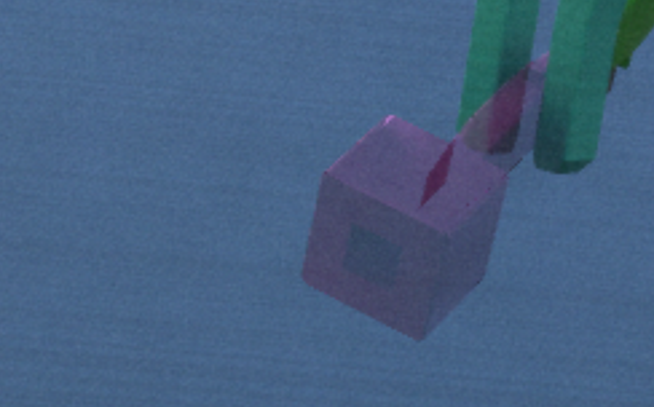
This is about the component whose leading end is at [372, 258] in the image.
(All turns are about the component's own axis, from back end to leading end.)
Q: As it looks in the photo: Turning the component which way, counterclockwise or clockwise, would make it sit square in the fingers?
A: counterclockwise
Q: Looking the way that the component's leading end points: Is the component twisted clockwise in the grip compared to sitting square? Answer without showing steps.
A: no
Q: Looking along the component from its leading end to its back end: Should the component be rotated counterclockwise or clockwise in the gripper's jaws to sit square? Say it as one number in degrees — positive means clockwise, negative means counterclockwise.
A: -19
